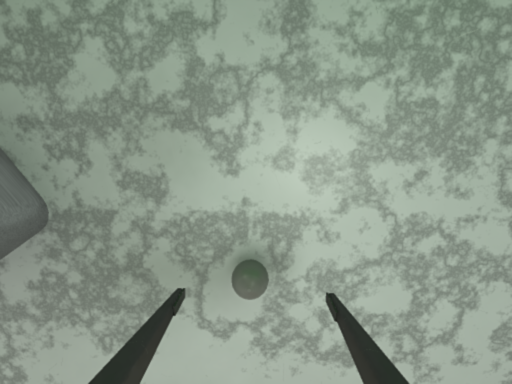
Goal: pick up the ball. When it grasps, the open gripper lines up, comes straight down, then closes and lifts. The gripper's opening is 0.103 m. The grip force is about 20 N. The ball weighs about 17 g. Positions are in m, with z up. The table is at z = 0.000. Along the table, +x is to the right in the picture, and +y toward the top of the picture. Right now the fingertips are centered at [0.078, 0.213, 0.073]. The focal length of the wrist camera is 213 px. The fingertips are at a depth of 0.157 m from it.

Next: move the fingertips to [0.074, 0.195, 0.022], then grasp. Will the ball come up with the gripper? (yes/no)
yes
